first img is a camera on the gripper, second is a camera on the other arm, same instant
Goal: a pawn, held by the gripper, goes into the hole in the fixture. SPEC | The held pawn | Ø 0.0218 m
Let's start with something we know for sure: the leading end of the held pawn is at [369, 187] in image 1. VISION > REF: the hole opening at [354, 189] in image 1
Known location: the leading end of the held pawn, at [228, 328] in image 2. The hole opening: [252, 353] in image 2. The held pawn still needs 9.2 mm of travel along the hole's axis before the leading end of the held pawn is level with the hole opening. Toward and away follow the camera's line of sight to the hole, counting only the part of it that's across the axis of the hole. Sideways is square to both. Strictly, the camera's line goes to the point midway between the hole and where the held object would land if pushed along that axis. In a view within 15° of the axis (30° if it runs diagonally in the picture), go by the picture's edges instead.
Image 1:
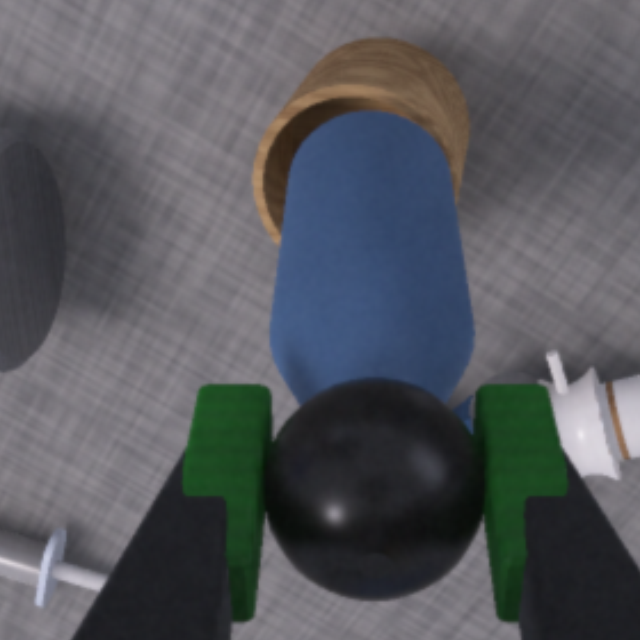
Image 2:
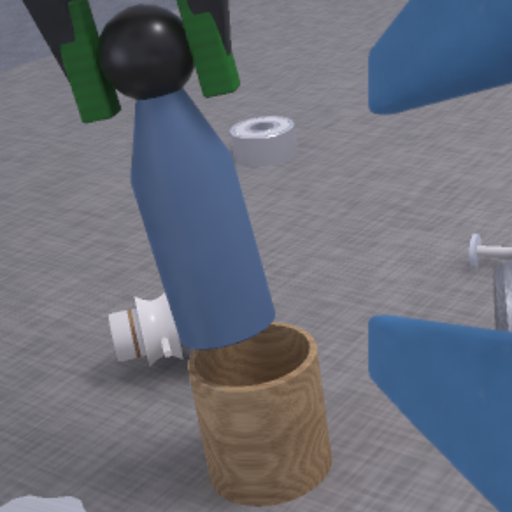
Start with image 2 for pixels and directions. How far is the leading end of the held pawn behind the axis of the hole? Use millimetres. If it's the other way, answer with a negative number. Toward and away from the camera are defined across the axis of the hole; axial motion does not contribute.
-2.6
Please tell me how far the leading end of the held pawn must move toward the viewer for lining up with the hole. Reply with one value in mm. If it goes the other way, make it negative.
-2.6
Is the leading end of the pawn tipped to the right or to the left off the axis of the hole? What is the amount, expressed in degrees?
6° right
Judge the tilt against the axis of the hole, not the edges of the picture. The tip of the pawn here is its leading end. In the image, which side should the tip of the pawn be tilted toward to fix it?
Left
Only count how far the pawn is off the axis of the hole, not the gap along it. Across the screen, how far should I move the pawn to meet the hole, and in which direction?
4.2 mm to the right
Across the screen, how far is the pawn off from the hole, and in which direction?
4.2 mm to the left
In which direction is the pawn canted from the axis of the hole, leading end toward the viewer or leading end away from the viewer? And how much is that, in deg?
8° toward
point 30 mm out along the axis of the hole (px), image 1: [318, 270]
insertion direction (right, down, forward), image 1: [0.13, -0.46, 0.88]
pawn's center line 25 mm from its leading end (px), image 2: [197, 223]
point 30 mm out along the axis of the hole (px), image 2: [232, 235]
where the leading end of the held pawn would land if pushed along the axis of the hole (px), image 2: [234, 363]
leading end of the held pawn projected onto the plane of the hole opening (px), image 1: [378, 166]
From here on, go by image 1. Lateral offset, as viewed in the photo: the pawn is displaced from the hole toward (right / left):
Right
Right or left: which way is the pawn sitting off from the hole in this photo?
right
